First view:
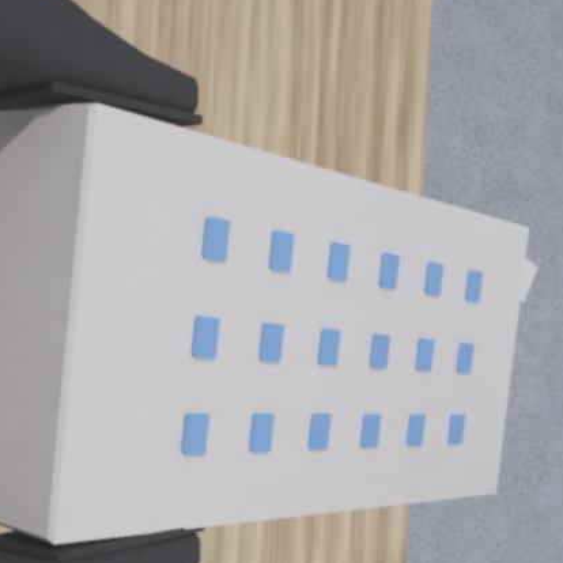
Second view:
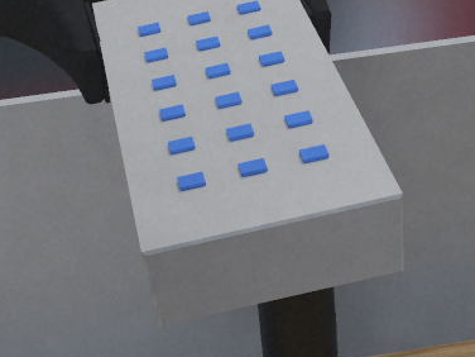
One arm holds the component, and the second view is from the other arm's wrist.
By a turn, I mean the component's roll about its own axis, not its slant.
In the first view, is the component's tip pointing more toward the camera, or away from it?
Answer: away

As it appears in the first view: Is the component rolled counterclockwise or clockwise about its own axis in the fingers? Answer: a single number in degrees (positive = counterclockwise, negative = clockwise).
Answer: -5

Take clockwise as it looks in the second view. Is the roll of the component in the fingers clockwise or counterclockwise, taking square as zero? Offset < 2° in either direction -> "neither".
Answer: counterclockwise

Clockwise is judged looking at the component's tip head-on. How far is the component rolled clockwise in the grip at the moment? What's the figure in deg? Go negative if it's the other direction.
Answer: -5

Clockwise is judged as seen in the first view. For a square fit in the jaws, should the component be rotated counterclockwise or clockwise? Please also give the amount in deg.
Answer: counterclockwise, 5°
